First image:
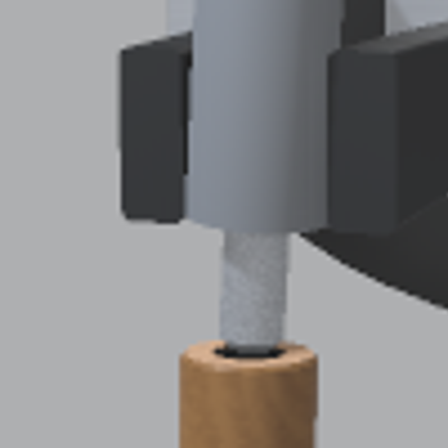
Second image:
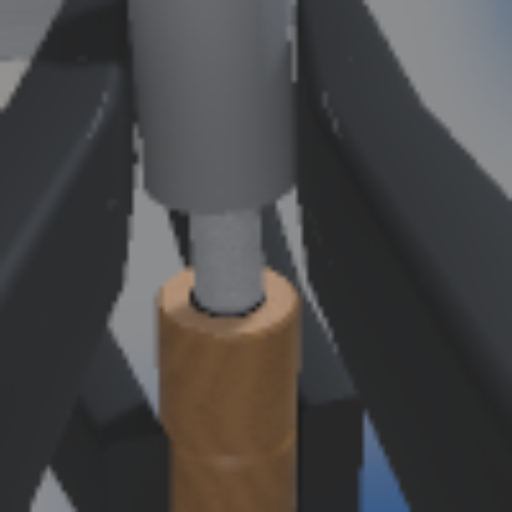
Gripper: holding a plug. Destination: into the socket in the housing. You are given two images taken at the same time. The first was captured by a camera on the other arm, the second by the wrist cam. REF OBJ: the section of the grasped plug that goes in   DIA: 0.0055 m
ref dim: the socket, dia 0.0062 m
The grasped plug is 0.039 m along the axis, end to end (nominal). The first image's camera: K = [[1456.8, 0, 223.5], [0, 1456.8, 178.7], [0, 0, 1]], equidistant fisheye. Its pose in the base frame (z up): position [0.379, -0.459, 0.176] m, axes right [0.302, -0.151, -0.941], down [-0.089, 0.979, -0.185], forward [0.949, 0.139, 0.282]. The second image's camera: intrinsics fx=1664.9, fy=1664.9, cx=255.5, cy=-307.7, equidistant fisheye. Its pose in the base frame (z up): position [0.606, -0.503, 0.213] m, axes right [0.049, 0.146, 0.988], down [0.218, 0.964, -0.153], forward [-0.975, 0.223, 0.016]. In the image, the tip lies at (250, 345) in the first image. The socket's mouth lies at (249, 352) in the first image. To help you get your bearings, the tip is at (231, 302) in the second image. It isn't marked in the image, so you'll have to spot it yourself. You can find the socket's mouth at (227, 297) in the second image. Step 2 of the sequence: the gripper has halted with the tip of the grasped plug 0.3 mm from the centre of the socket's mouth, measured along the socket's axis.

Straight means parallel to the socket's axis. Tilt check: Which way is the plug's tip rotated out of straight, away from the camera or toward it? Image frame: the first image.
The tip is rotated 5.0° away from the camera.
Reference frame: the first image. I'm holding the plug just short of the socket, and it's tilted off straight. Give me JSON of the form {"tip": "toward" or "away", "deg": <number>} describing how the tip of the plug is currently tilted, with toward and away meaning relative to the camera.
{"tip": "away", "deg": 5.0}
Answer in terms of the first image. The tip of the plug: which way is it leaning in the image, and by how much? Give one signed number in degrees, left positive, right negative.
2.2°
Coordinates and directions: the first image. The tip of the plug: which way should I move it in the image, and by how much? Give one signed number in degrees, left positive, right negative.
-2.2°
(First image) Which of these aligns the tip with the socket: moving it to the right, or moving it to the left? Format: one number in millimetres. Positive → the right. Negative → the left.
-0.1
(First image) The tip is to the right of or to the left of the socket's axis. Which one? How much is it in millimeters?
Right, 0.1 mm
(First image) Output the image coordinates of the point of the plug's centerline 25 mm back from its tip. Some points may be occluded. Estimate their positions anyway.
(266, 48)
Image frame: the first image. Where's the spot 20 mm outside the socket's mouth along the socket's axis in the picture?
(252, 112)
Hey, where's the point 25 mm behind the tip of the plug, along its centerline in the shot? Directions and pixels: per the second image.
(208, 10)
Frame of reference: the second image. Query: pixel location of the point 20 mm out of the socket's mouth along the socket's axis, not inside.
(226, 76)
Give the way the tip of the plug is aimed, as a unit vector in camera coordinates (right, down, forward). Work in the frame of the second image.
[0.06, 0.99, 0.15]
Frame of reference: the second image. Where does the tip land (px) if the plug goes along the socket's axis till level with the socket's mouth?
(231, 306)
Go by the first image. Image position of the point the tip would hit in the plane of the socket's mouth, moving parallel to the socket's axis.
(250, 349)
